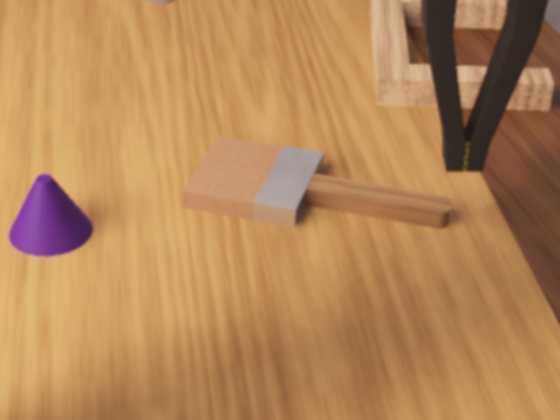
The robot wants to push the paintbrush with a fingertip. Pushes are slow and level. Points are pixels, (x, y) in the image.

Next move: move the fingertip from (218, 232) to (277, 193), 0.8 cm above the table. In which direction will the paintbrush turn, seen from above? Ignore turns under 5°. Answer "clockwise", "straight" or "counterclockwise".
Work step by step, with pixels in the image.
In the image, it goes mostly right.
The center of mass is at (293, 186).
The push's line passes through the center of mass.
Pushing right, through the center of mass, slides it with almost no turn.
Answer: straight
